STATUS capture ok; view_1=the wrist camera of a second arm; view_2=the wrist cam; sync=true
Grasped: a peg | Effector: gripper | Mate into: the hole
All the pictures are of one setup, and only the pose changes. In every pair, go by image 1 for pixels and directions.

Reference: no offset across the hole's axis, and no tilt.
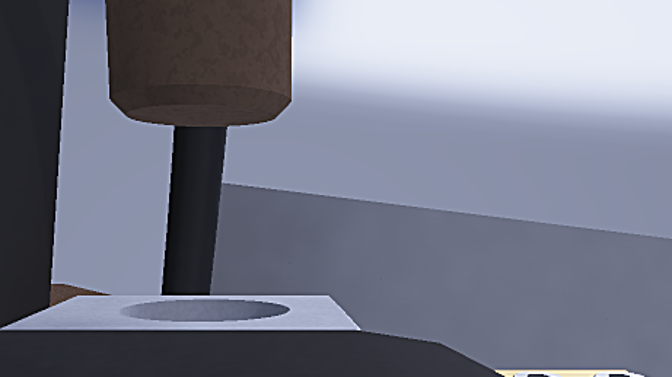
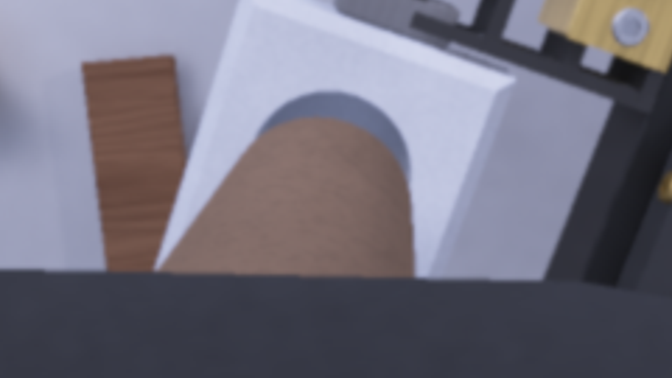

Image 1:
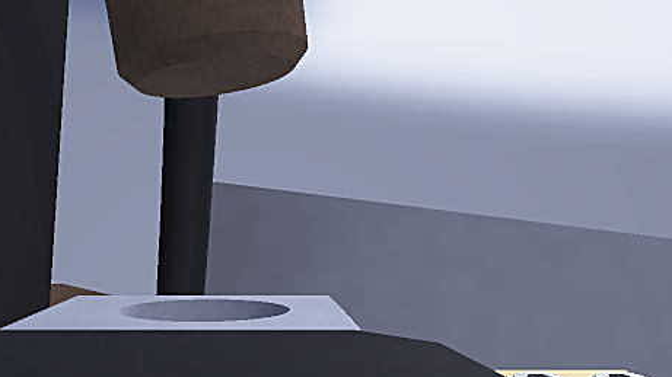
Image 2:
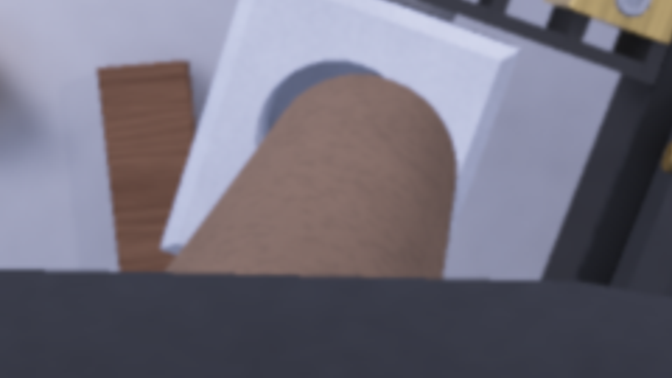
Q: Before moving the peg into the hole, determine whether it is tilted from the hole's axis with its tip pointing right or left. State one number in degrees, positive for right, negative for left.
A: 8.0
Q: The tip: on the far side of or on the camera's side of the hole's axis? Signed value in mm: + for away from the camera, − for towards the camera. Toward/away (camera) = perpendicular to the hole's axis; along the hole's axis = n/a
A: -5

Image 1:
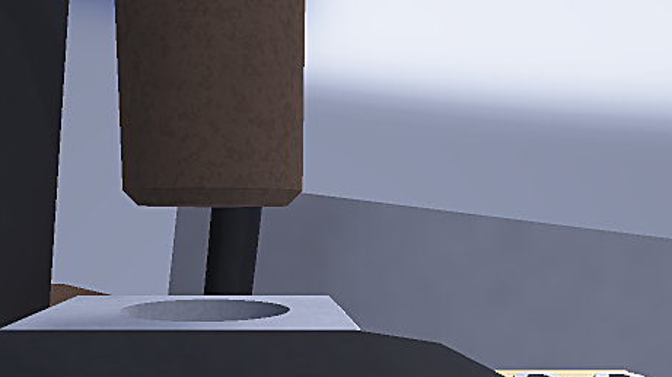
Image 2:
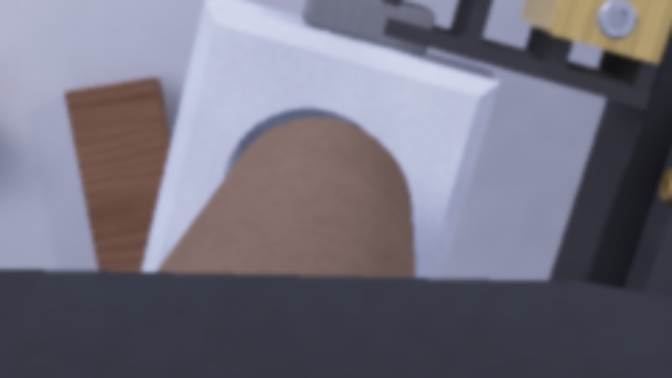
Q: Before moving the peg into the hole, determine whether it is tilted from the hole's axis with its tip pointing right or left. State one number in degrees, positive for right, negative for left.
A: 0.0
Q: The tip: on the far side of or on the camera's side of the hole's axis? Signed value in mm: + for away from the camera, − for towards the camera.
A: -2

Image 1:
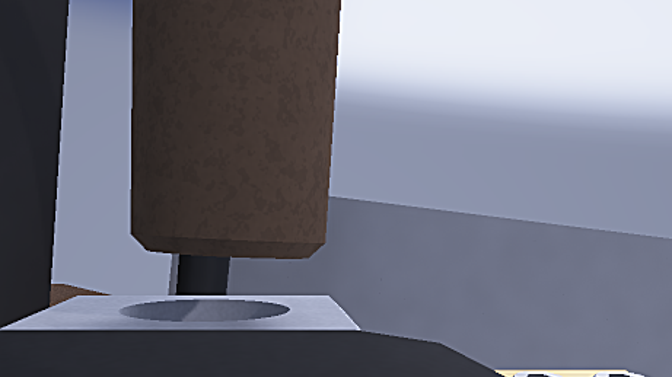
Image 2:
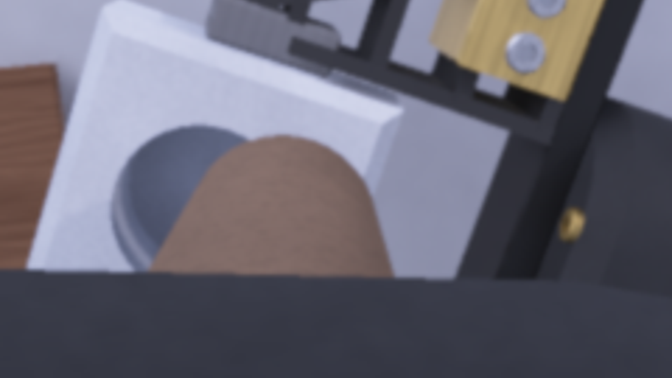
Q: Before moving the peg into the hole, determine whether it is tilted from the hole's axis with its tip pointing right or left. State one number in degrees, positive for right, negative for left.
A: -2.8
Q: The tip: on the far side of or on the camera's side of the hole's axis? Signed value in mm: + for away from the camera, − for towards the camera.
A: -11

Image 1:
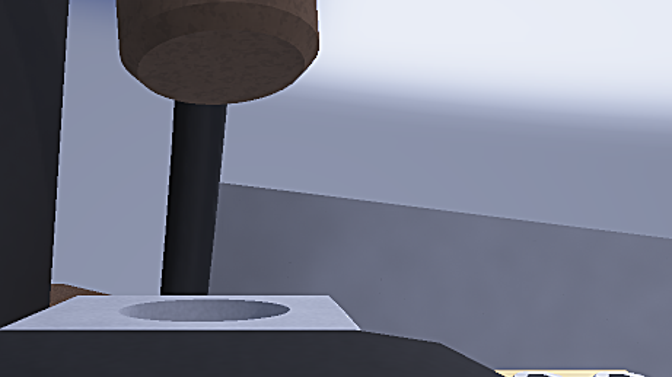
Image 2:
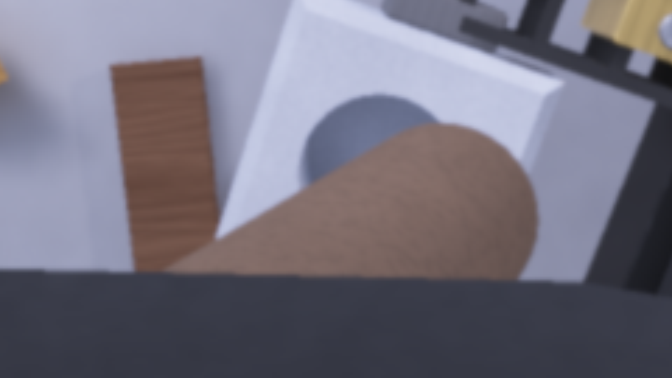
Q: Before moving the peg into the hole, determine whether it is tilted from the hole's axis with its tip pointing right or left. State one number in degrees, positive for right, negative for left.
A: 3.0
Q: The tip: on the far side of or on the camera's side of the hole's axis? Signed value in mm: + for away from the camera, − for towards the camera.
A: -9
